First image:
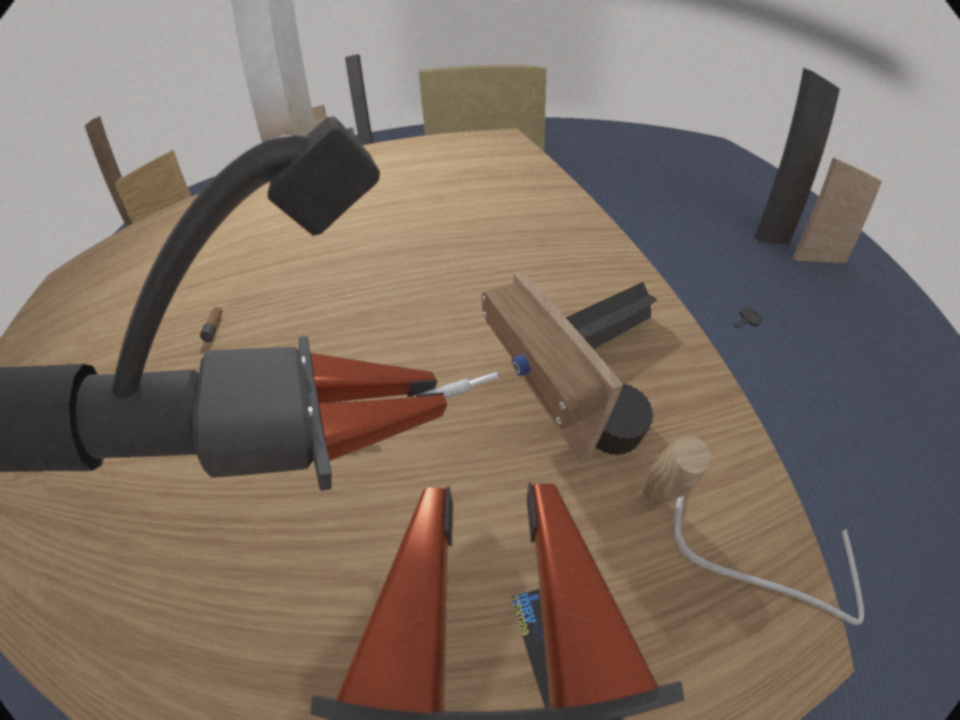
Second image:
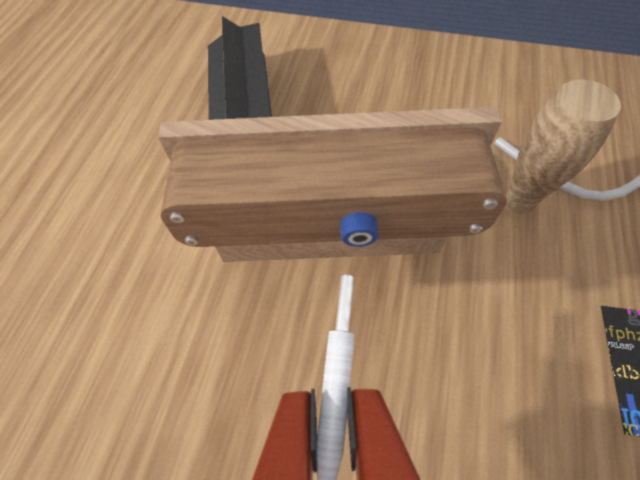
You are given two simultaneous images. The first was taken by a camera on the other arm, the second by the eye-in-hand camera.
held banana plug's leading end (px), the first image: [498, 374]
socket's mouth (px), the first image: [516, 367]
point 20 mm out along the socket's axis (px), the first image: [484, 379]
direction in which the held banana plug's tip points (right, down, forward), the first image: [0.95, -0.31, 0.03]
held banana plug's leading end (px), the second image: [347, 275]
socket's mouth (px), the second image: [360, 238]
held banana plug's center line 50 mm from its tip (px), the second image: [329, 453]
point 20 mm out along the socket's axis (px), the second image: [365, 299]
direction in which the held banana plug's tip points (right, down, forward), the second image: [0.12, -0.93, 0.35]
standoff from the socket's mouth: 9 mm
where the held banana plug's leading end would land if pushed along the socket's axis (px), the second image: [346, 249]
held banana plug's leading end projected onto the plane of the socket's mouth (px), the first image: [512, 369]
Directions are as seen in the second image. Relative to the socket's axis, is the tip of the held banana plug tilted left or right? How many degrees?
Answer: right, 10°
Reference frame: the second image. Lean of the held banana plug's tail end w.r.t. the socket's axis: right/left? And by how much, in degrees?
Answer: left, 10°
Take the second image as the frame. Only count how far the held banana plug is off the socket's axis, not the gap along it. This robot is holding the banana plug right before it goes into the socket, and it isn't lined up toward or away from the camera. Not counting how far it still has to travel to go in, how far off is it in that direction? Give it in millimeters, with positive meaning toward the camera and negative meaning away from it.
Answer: -6 mm
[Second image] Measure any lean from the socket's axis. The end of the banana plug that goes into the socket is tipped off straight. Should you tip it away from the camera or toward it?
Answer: away
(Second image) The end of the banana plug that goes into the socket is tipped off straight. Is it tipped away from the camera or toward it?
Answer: toward
